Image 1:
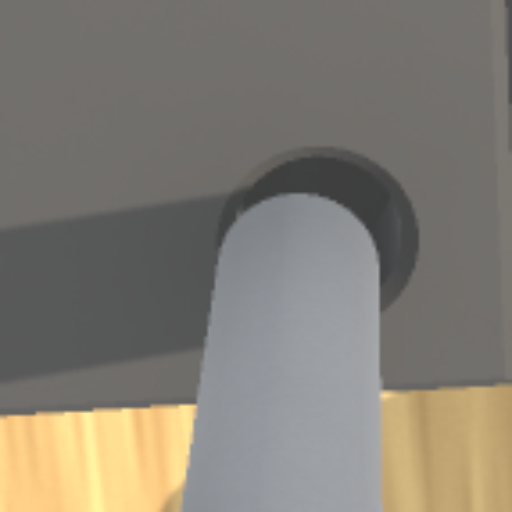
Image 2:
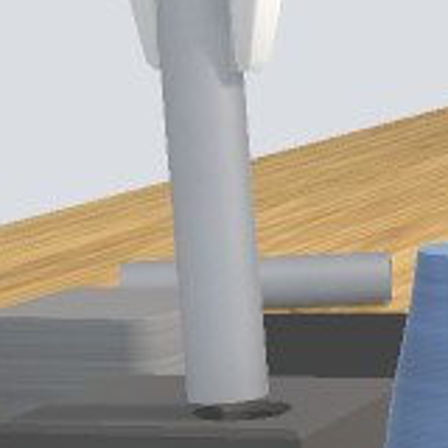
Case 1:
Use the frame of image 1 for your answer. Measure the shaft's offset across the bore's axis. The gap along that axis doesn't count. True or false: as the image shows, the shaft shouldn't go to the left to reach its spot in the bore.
True
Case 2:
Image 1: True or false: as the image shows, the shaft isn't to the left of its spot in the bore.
False
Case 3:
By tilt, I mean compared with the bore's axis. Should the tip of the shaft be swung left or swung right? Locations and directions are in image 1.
It should be swung left.
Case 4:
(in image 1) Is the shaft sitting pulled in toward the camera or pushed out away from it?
Pushed out away from the camera, 1.5 mm.
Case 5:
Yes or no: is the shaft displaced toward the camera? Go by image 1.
No
